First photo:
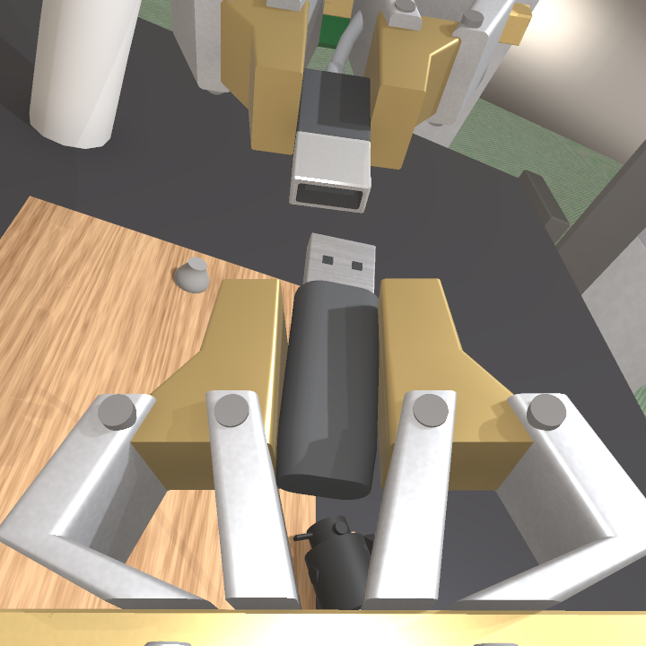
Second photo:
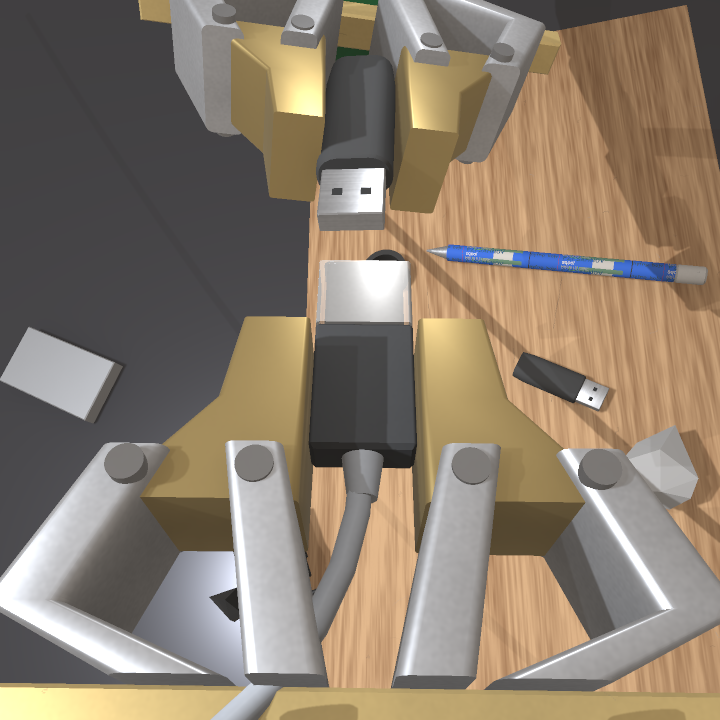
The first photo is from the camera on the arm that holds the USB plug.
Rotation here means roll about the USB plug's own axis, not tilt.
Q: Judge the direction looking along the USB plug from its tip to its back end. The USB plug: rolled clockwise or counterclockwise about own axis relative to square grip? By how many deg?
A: counterclockwise, 13°

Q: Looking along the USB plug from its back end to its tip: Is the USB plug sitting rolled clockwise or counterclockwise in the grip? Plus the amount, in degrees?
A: clockwise, 13°

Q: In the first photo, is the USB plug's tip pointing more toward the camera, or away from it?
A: away

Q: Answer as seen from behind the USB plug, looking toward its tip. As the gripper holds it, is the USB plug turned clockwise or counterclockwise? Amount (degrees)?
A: clockwise, 13°

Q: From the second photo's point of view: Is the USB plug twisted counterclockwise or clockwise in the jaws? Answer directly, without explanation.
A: counterclockwise
